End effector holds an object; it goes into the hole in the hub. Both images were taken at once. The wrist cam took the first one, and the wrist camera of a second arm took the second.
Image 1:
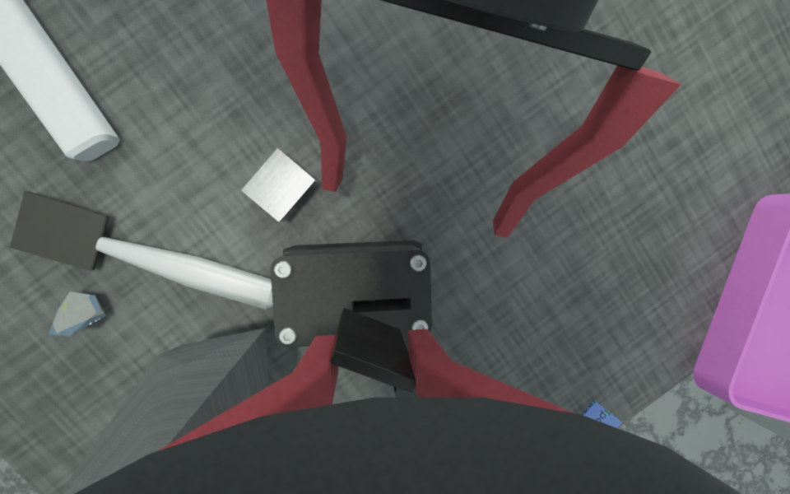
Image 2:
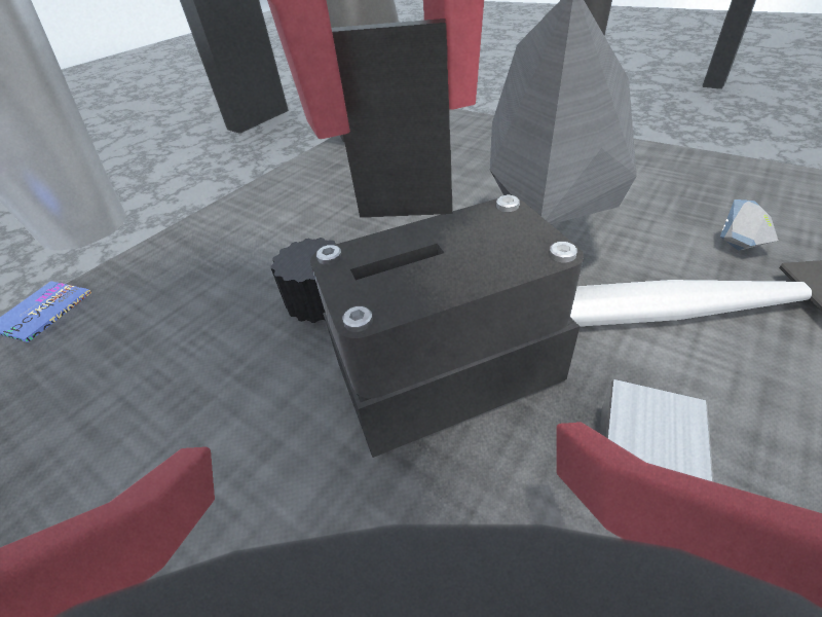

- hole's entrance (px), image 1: (381, 305)
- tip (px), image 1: (370, 322)
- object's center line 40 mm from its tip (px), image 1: (373, 369)
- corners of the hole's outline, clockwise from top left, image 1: (351, 301), (410, 297), (410, 309), (351, 313)
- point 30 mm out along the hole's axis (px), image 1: (385, 329)
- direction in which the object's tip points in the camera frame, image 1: [-0.10, -0.08, 0.99]
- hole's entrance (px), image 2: (397, 261)
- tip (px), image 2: (406, 212)
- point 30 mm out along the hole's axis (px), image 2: (383, 152)
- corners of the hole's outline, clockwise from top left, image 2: (350, 269), (437, 243), (444, 253), (355, 280)
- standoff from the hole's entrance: 12 mm
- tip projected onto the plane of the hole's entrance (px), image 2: (410, 249)
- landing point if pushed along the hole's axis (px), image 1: (370, 313)

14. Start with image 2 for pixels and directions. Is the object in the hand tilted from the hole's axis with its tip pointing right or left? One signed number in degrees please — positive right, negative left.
1

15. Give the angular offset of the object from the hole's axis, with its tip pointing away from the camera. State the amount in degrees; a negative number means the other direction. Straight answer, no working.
1

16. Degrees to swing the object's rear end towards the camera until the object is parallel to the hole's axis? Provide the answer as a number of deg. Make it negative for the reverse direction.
-1

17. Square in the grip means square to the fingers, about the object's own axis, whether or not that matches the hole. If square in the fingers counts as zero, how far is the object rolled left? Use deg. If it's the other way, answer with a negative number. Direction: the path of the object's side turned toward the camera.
25

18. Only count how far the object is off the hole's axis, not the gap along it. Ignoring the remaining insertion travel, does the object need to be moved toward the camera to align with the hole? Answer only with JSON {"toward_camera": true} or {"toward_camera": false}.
{"toward_camera": true}

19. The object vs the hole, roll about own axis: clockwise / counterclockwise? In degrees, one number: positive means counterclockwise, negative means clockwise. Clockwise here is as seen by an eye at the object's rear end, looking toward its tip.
-25

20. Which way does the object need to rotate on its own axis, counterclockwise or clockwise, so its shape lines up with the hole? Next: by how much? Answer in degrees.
counterclockwise, 25°
